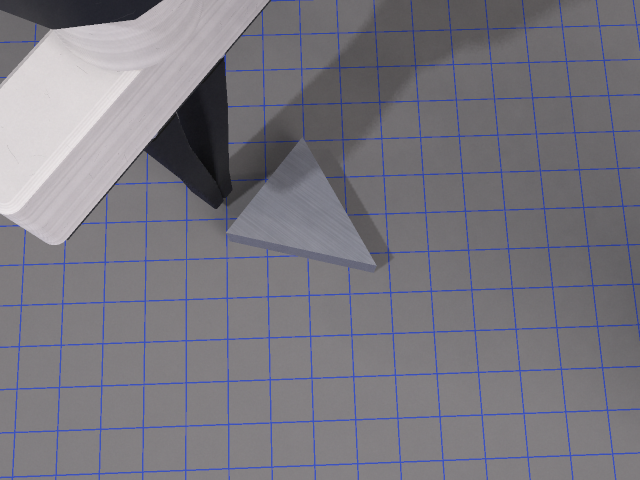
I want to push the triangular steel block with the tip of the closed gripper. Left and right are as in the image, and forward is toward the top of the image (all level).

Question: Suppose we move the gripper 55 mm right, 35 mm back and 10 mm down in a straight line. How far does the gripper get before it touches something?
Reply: About 13 mm
